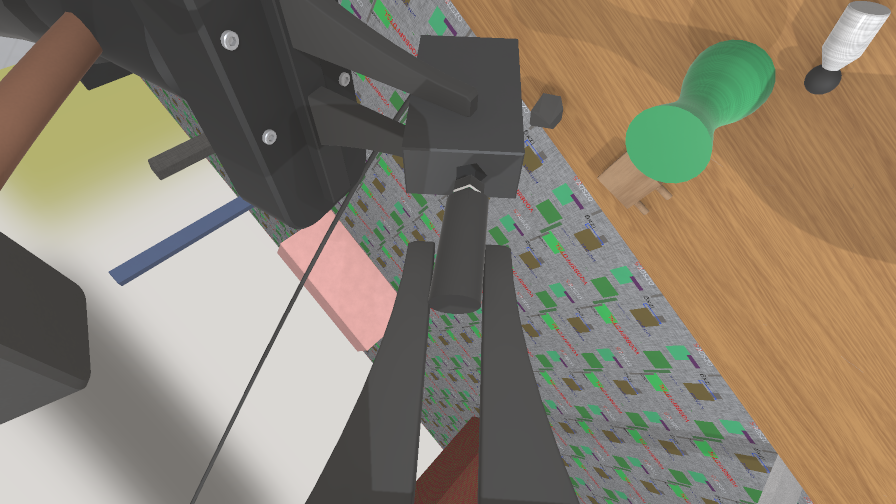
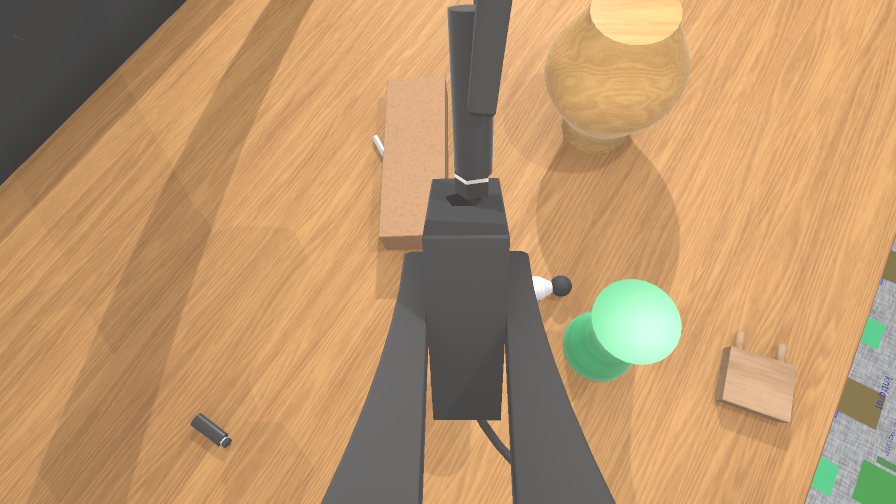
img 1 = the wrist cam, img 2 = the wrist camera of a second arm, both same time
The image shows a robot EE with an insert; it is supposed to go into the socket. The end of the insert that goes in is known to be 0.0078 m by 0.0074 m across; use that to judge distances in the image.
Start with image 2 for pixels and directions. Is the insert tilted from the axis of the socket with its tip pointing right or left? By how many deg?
right, 1°
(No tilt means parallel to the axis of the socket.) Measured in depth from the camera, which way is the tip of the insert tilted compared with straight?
Away from the camera
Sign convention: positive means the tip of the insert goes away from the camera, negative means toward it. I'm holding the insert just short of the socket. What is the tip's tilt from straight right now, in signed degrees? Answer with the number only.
4
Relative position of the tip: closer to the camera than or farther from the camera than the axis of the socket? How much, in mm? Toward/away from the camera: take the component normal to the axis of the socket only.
0.0 mm
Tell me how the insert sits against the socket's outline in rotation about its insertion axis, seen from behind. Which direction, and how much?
Counterclockwise, 15 degrees
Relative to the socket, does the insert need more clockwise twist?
Yes.
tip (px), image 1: (469, 185)
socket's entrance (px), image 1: (470, 174)
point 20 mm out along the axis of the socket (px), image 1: (467, 235)
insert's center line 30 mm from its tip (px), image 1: (457, 280)
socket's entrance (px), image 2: (463, 199)
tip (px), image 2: (473, 192)
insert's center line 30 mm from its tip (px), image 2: (471, 45)
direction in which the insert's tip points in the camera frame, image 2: [0.04, 0.83, 0.56]
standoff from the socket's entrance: 1.7 mm
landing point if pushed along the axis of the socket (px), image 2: (473, 199)
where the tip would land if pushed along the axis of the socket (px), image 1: (469, 180)
